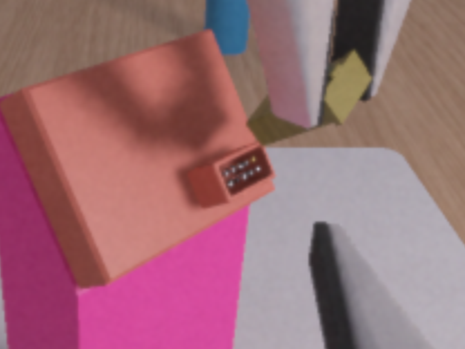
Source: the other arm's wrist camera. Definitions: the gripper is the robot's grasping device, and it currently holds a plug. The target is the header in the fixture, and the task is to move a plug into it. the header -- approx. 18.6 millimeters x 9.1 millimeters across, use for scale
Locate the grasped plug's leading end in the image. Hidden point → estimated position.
(268, 116)
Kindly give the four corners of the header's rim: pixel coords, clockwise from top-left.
(217, 166), (261, 144), (273, 174), (230, 197)
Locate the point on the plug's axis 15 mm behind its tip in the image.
(308, 101)
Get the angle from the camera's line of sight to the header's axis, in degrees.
44
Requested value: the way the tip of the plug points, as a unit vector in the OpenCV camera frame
[-0.62, 0.17, 0.77]
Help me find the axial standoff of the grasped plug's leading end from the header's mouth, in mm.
6.0
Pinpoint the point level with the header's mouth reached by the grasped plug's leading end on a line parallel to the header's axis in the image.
(253, 121)
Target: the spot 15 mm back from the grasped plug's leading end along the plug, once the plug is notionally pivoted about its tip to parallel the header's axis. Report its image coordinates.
(308, 101)
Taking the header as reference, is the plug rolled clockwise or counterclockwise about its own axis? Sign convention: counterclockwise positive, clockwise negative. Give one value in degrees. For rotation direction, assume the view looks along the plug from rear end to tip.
21
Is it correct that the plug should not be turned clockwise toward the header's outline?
No
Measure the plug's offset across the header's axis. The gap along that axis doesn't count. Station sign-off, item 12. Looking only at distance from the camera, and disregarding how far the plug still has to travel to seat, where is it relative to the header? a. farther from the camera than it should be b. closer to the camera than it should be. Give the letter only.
a
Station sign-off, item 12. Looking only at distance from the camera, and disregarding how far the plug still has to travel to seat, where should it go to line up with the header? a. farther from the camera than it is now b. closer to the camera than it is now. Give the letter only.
b
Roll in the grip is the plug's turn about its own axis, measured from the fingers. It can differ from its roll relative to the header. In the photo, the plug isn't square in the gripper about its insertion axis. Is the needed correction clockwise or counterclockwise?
Clockwise
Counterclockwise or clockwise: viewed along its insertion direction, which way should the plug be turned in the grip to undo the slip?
It should be turned clockwise in the grip.
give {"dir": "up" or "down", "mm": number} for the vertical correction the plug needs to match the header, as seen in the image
{"dir": "down", "mm": 12.3}
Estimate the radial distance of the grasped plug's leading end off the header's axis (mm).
15.0
